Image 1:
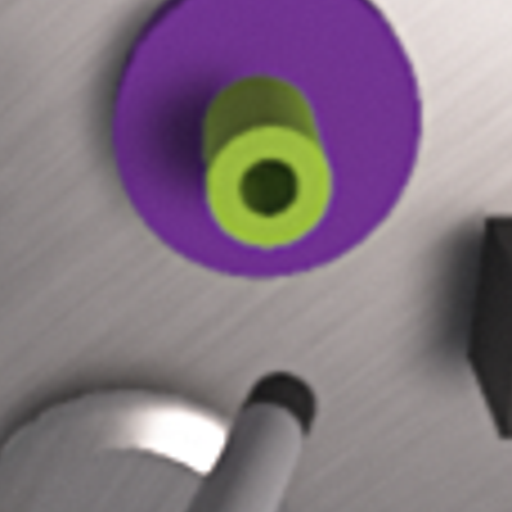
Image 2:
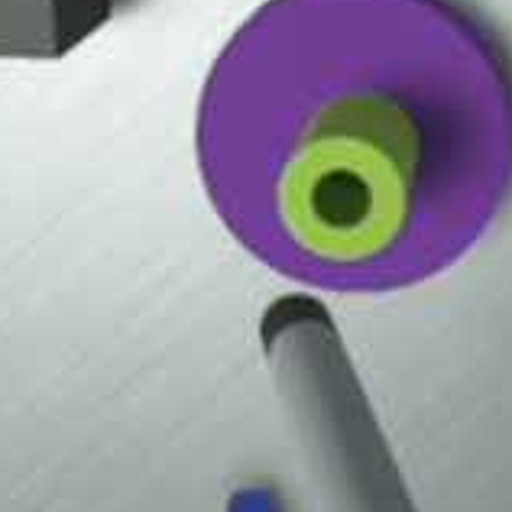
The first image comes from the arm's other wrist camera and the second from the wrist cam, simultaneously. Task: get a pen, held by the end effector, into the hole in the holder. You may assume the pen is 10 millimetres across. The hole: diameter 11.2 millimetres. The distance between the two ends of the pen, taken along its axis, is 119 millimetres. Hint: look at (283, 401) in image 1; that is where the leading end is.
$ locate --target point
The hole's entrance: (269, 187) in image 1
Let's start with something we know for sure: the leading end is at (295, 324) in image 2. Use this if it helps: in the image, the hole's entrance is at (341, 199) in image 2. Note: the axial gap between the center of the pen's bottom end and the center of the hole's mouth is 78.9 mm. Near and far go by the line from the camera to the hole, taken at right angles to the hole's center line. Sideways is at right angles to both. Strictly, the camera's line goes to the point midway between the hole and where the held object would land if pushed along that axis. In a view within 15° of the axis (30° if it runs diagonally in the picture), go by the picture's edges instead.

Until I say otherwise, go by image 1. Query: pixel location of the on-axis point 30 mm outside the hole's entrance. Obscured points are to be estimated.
(279, 244)
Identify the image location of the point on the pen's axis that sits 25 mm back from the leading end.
(245, 480)
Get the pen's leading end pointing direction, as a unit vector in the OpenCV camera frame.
[0.31, -0.45, 0.84]
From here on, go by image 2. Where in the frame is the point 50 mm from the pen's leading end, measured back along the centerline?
(356, 487)
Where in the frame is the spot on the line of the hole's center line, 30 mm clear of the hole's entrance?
(322, 250)
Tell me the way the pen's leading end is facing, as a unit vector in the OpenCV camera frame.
[-0.22, -0.38, 0.90]
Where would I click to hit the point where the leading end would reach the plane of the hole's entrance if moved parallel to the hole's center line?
(352, 170)
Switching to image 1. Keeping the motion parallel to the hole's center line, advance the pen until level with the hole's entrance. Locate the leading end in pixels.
(255, 215)
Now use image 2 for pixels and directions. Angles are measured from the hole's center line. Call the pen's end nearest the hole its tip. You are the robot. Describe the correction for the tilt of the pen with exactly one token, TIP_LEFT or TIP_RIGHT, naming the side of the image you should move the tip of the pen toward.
TIP_RIGHT
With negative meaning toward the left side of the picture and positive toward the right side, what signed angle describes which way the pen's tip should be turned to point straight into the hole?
+14.3°
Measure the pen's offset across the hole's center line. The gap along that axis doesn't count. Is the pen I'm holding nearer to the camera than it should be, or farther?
It's nearer than it should be.
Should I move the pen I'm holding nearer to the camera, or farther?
I should move it farther.
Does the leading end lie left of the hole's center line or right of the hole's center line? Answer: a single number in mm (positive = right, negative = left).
0.1
